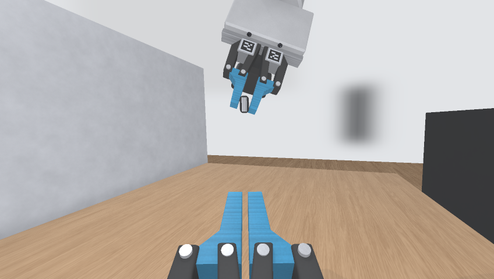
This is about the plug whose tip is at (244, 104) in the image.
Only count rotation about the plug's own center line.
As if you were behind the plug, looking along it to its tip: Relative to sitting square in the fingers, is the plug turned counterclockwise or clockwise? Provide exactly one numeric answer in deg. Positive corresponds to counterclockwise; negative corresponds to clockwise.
-19.5
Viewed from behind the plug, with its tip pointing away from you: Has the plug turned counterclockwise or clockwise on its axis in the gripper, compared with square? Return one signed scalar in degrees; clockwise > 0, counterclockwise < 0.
19.5
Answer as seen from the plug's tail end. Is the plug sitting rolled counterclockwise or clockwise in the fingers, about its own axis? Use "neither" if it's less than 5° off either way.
Clockwise
